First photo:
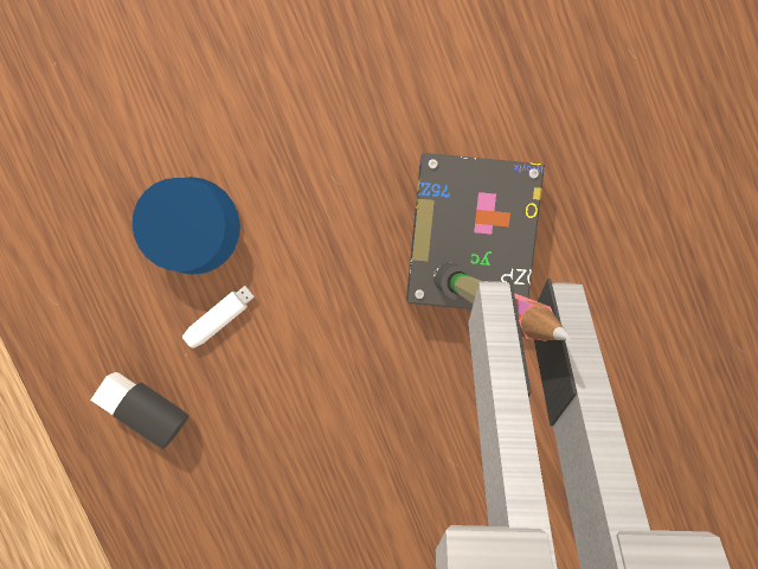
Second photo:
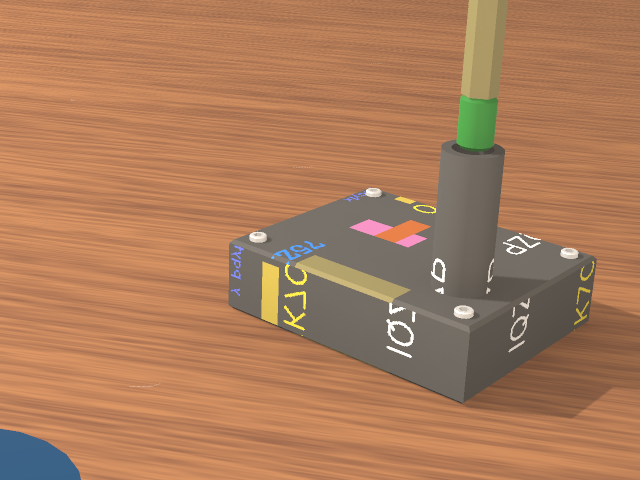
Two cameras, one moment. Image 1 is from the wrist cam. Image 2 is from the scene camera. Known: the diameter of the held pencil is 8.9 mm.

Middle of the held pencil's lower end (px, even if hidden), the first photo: (460, 283)
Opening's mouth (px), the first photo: (458, 282)
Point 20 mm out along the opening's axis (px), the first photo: (465, 286)
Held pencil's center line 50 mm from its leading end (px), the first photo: (482, 294)
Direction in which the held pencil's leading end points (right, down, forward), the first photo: [0.00, -0.08, 1.00]
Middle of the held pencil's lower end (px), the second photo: (474, 147)
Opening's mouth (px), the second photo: (473, 148)
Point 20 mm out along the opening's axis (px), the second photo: (480, 66)
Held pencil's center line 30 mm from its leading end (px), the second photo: (486, 22)
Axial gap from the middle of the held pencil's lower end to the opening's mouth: 0 mm
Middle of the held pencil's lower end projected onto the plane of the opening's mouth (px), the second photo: (474, 147)
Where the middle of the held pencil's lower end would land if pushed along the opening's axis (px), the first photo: (460, 283)
